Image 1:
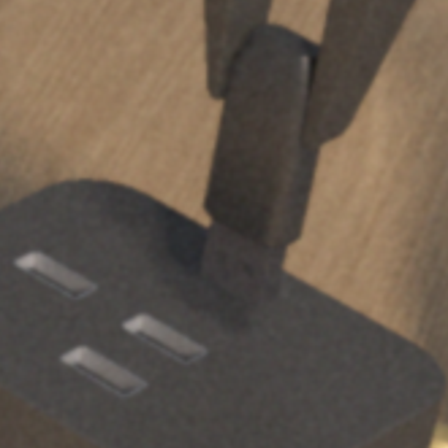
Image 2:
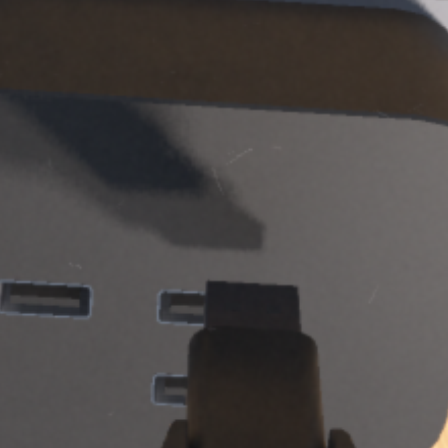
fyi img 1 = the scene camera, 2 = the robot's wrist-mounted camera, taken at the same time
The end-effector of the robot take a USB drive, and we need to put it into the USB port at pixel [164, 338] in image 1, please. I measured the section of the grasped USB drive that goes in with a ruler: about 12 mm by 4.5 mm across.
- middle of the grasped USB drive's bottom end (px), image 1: (237, 288)
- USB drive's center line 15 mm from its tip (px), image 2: (252, 367)
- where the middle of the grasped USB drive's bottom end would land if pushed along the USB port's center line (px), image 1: (227, 334)

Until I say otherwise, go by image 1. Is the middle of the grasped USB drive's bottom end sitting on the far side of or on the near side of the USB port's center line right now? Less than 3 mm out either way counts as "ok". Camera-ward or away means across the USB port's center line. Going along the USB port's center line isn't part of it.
far side
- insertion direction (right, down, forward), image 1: [-0.07, 0.83, 0.56]
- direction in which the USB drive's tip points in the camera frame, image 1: [-0.07, 0.83, 0.56]
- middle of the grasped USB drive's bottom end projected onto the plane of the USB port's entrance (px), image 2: (249, 257)
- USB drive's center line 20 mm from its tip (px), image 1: (260, 179)
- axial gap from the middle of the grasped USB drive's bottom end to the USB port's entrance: 8.8 mm
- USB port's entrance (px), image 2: (205, 309)
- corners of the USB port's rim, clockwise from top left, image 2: (160, 291), (252, 296), (249, 326), (158, 321)

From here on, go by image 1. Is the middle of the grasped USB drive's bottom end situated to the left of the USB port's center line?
no

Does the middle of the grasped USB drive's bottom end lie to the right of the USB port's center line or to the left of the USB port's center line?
right
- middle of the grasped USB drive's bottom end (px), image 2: (250, 296)

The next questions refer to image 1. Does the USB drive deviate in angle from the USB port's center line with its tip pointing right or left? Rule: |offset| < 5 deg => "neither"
neither
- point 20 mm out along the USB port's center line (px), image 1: (186, 231)
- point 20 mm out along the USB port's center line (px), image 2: (204, 401)

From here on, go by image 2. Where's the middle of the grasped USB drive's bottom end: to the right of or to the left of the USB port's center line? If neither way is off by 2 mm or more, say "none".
right

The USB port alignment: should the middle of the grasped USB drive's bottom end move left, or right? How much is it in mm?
left, 6.1 mm
